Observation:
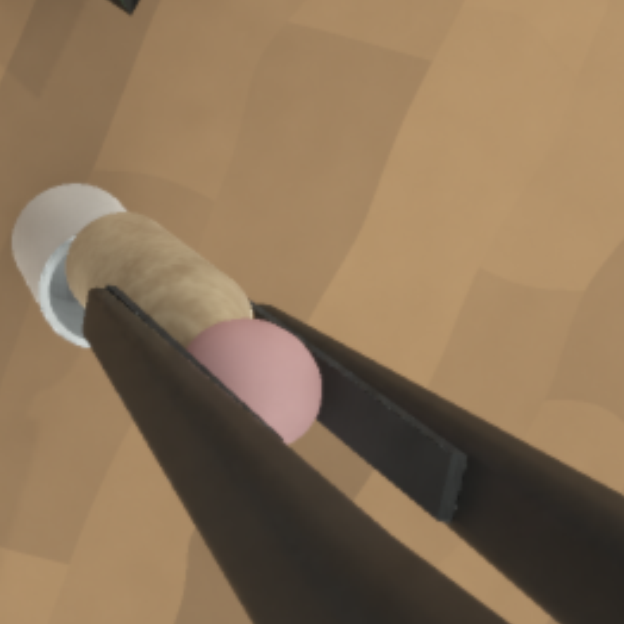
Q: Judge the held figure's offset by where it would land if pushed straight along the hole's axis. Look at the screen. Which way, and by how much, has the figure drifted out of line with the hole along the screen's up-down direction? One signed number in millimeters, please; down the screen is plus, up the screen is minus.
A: -5.2 mm
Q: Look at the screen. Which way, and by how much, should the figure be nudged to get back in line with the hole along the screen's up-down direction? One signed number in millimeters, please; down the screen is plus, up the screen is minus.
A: +5.2 mm
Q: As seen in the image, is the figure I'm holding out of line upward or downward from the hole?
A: upward
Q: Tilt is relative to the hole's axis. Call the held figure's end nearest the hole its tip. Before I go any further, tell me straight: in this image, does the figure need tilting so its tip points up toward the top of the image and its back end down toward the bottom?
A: Yes
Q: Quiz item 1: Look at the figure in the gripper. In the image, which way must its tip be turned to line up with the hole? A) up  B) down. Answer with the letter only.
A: A
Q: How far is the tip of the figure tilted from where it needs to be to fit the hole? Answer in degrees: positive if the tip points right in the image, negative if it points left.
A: -2°
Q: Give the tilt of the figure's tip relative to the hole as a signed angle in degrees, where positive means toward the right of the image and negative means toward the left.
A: -2°
